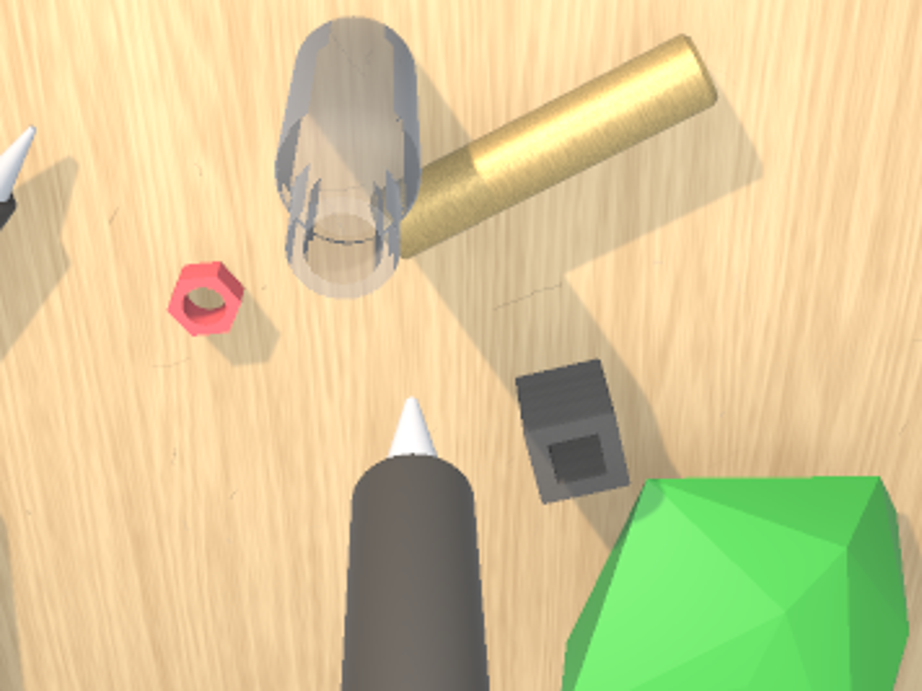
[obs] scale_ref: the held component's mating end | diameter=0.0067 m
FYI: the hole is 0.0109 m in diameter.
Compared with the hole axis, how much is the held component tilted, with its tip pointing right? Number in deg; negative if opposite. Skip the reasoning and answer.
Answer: 0
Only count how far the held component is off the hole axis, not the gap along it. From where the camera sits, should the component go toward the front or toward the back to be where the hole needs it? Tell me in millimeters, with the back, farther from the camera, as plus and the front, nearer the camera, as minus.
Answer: +9.4 mm
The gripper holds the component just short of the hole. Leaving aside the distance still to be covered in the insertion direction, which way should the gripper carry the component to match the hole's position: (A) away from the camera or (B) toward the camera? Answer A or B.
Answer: A
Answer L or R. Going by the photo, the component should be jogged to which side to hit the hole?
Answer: L
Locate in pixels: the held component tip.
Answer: (411, 403)
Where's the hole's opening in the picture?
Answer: (342, 249)
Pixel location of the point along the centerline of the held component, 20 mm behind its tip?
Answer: (413, 529)
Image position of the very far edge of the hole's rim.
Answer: (342, 284)
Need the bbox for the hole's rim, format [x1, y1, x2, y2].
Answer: [303, 213, 382, 284]
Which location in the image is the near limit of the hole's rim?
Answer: (343, 213)
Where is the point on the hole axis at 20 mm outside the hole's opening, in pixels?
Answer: (337, 321)
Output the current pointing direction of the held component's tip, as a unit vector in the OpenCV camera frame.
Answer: [-0.05, -0.50, 0.87]
